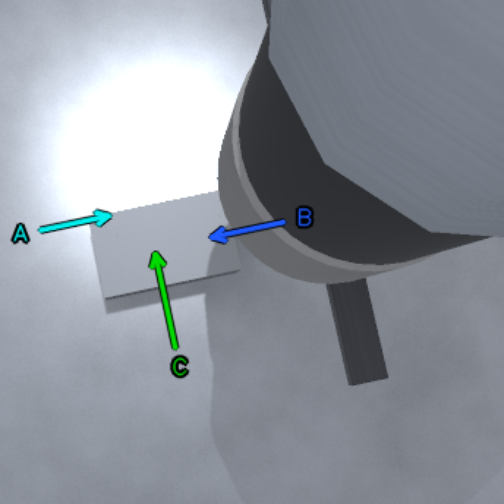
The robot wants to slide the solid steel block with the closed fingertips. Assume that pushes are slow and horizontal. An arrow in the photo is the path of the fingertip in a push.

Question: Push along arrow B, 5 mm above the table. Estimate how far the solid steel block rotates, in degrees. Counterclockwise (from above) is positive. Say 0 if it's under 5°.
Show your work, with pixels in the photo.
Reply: The push goes from (283, 222) to (212, 237).
In the photo, it goes mostly left.
The center of mass is at (164, 246).
The push's line passes through the center of mass.
Pushing left, through the center of mass, slides it with almost no turn.
Answer: 0
